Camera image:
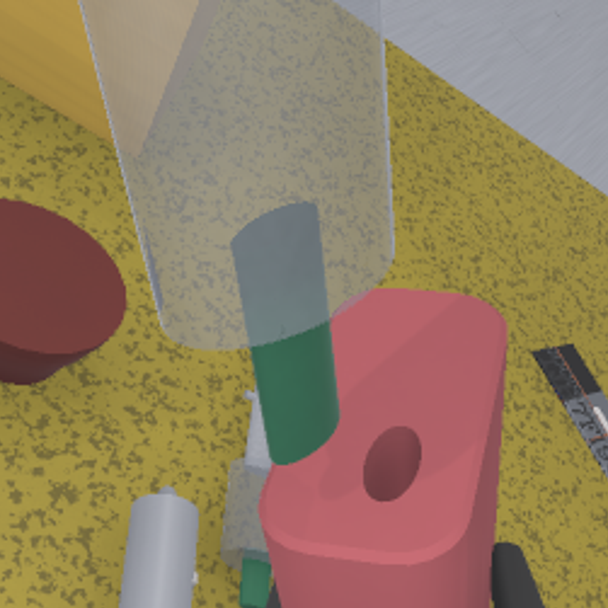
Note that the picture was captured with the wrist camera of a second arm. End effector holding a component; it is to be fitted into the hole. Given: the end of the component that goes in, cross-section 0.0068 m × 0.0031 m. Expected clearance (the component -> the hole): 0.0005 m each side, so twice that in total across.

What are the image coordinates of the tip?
[305, 437]
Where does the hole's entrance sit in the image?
[392, 462]
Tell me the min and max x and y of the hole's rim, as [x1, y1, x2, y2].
[362, 425, 421, 501]
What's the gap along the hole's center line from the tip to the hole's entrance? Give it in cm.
0.54 cm
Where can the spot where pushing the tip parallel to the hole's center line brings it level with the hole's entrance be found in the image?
[315, 493]
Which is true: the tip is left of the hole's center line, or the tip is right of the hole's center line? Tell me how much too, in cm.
0.57 cm left
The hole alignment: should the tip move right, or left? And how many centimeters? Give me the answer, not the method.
0.57 cm right
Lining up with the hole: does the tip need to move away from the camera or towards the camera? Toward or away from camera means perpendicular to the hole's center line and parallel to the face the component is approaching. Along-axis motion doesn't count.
Away
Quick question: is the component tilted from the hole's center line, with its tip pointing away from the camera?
No
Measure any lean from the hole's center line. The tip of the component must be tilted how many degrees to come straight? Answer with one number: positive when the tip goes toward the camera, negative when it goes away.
-7°
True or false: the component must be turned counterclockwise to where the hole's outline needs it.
True
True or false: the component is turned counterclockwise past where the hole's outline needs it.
False
